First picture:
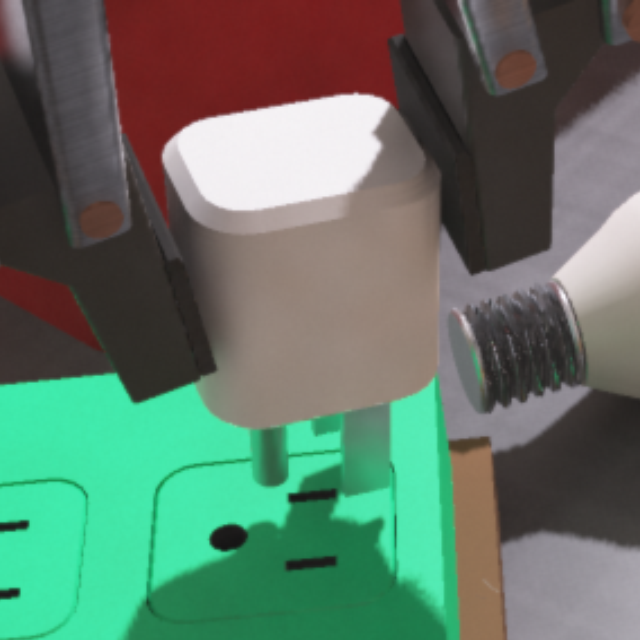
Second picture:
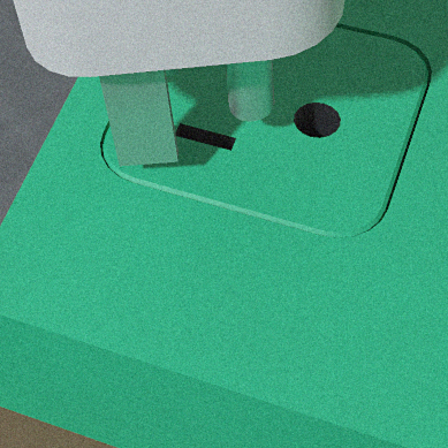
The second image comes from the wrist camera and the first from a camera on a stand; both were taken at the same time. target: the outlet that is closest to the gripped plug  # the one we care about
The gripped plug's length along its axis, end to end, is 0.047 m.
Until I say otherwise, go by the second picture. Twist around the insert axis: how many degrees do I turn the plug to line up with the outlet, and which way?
19°, clockwise
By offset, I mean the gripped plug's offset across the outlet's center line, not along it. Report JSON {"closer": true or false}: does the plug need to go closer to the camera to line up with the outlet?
{"closer": false}
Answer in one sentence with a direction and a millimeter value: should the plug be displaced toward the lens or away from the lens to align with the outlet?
It should be displaced 5.2 mm away from the lens.
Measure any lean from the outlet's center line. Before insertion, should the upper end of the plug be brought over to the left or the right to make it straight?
right
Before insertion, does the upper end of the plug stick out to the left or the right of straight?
left
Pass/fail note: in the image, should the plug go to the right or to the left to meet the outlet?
To the right
